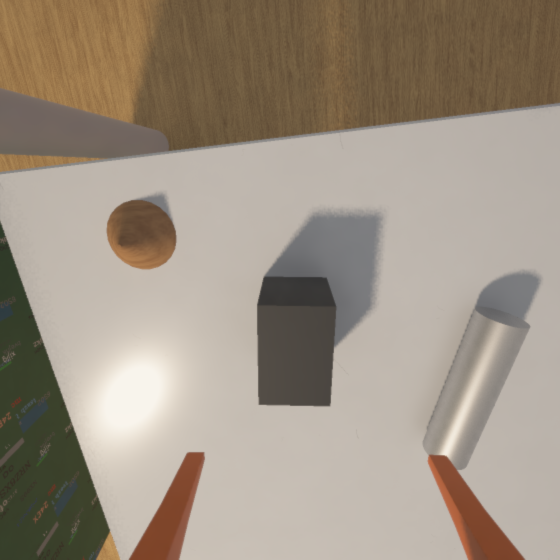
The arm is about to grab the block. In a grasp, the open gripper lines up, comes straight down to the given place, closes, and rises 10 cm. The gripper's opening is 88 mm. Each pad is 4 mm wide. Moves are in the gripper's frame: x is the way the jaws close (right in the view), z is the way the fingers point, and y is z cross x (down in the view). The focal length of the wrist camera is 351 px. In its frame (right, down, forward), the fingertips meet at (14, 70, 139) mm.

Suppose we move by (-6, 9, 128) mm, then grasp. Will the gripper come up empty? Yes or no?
No

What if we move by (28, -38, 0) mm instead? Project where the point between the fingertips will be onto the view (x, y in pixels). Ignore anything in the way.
(395, 374)

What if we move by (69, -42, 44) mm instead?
(458, 313)

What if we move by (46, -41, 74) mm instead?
(390, 294)

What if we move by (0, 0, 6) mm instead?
(314, 445)

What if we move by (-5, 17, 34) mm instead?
(300, 429)

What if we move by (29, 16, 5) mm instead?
(383, 478)

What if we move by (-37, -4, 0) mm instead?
(220, 446)
